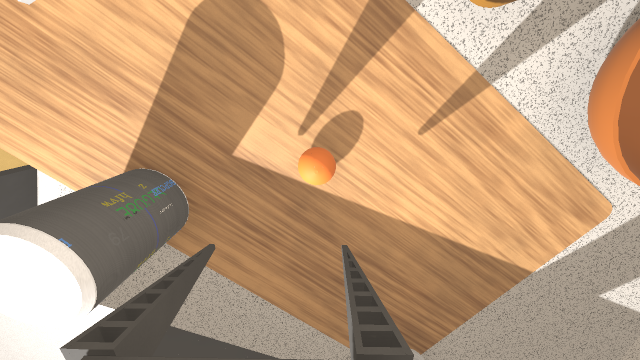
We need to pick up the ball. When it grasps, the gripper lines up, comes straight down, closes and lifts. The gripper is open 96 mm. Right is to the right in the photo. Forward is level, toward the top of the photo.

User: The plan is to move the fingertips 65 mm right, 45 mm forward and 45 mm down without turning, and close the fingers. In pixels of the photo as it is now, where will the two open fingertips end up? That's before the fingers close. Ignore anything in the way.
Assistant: [304, 172] and [415, 172]

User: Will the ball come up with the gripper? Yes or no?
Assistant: No

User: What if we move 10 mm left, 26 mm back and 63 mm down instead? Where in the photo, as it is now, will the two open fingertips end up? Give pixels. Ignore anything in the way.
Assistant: [236, 231] and [327, 231]

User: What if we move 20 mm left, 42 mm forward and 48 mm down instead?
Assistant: [209, 174] and [317, 174]

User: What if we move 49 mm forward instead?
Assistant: [204, 186] and [343, 186]

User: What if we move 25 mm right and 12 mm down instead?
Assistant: [251, 237] and [371, 238]
